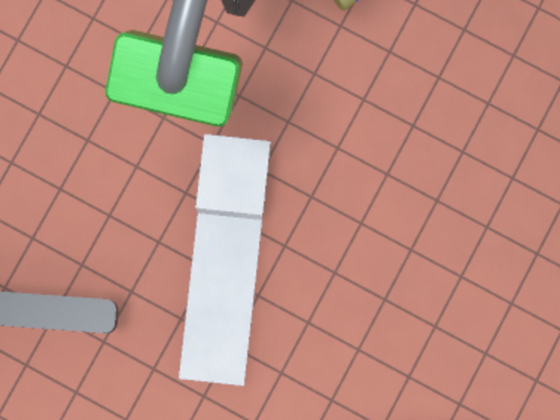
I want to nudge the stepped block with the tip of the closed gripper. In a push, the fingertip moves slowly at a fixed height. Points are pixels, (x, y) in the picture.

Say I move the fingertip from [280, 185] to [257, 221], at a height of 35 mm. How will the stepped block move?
It slides along with almost no turn.
